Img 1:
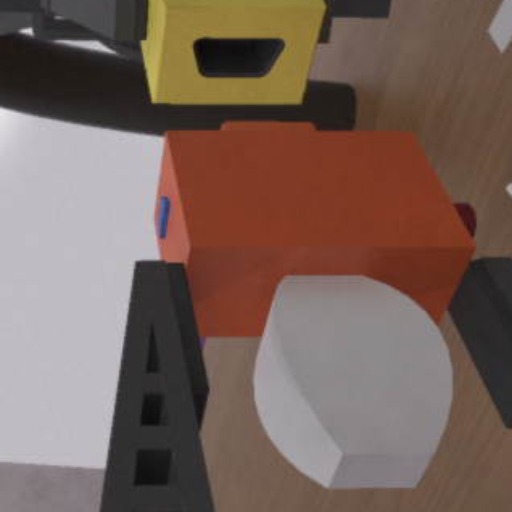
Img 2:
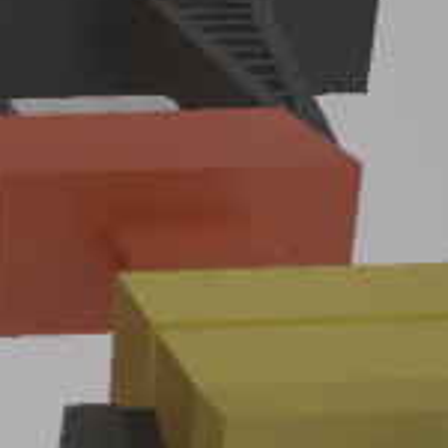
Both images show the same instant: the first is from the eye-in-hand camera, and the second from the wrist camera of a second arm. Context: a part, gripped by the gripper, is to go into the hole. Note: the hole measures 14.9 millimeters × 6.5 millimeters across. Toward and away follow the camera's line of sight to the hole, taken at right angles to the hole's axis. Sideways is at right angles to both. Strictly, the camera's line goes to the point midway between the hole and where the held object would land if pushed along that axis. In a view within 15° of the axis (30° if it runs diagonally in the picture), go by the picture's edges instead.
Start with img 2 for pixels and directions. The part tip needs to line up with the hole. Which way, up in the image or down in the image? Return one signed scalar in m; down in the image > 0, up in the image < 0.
0.000

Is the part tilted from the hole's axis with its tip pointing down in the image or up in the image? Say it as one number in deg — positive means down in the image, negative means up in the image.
0
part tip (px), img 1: (263, 137)
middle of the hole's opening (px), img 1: (236, 58)
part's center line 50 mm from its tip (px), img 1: (350, 386)
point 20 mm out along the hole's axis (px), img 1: (258, 121)
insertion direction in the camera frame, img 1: [-0.02, -0.69, 0.72]
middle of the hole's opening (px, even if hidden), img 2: (287, 385)
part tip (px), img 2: (201, 285)
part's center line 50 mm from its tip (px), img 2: (87, 152)
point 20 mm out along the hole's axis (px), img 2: (214, 299)
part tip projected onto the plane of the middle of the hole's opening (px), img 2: (287, 387)
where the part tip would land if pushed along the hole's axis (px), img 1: (236, 58)

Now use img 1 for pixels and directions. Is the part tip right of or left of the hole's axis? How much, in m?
0.000 m
